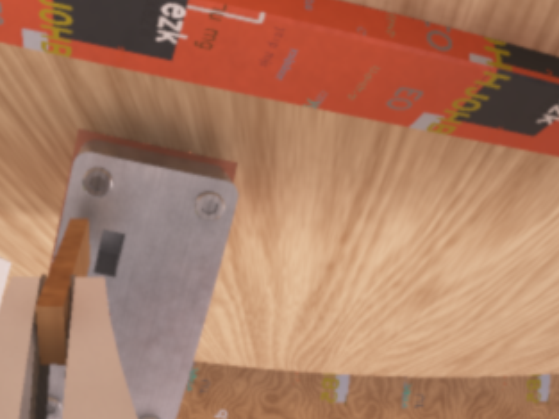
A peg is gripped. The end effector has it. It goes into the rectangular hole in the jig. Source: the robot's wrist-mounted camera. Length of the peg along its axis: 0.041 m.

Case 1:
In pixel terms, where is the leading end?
(80, 240)

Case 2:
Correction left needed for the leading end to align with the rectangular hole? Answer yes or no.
no

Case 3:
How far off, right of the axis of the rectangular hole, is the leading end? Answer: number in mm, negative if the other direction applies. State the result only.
-6.1

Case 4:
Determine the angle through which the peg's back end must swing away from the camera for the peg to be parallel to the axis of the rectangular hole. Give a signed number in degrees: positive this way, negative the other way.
0.0

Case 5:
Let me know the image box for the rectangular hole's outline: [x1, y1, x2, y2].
[93, 229, 125, 277]

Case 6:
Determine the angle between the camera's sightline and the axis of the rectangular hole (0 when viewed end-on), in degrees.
19.6 degrees

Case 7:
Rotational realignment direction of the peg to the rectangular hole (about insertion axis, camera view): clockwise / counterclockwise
clockwise

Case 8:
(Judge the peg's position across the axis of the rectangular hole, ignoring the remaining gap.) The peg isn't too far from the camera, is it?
No, it isn't.

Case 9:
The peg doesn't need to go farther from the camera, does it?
Yes, it does.

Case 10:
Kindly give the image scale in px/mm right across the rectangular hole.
4.9

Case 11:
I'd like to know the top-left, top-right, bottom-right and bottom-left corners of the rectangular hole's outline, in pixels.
(103, 229), (125, 233), (115, 277), (93, 272)

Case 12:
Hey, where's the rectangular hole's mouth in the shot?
(109, 253)

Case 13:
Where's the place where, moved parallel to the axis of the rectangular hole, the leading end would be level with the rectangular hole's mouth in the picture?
(83, 230)

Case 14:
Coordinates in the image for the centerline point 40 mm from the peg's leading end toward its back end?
(52, 331)

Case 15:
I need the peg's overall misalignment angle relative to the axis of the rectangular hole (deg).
0.0 degrees
